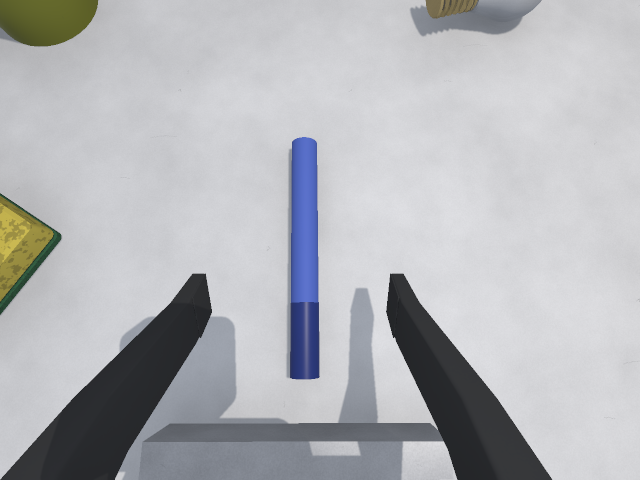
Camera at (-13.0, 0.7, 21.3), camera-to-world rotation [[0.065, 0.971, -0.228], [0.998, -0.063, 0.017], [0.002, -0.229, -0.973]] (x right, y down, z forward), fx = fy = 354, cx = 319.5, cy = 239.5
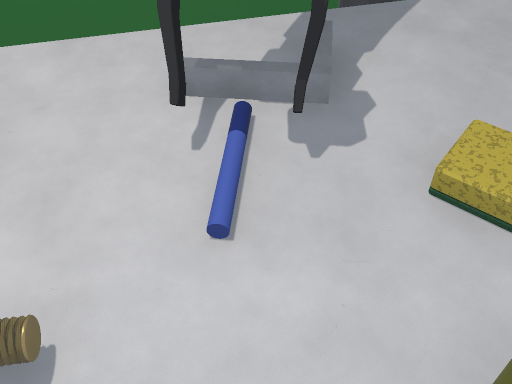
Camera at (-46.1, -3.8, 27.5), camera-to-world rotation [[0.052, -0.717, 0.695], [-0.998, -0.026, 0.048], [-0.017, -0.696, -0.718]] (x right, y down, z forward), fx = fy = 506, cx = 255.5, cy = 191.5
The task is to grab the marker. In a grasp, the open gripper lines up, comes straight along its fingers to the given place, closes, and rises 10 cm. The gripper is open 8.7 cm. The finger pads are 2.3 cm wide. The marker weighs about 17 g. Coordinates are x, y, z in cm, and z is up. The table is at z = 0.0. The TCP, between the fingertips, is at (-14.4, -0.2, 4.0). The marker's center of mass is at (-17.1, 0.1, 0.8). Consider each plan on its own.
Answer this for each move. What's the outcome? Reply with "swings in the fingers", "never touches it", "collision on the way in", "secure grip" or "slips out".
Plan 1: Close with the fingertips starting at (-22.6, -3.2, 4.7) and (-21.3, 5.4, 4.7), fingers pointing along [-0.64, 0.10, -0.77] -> never touches it
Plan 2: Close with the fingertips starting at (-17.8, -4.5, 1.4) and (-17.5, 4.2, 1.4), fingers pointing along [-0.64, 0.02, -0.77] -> secure grip
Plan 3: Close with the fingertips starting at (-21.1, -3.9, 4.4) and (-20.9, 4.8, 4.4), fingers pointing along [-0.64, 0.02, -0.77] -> never touches it
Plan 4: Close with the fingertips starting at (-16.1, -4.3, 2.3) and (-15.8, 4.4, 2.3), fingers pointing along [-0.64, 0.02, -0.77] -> slips out
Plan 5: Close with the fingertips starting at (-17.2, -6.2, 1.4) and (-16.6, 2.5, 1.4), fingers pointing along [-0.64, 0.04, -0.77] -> secure grip
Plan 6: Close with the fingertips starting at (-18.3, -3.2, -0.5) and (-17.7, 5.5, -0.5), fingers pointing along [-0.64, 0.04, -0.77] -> collision on the way in
